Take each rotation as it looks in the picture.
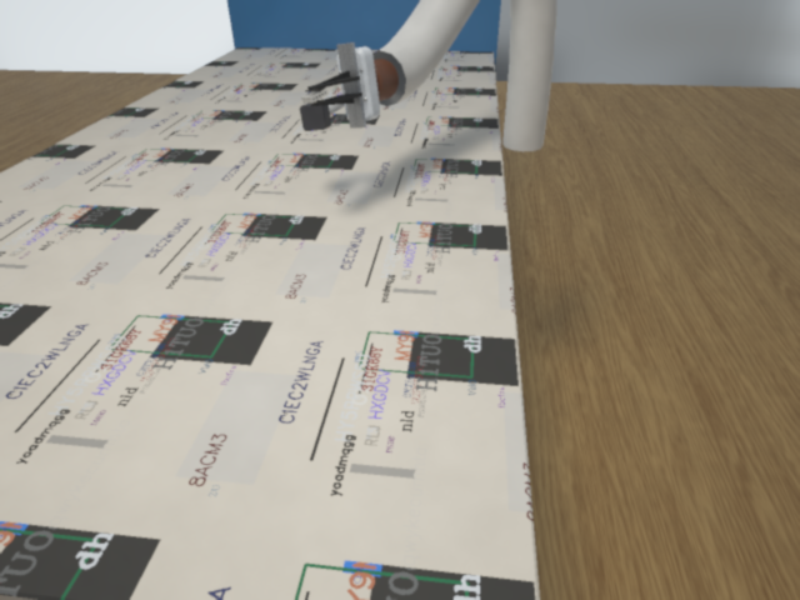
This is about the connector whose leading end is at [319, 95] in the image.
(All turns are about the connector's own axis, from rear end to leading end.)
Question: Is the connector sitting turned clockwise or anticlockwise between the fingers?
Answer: anticlockwise
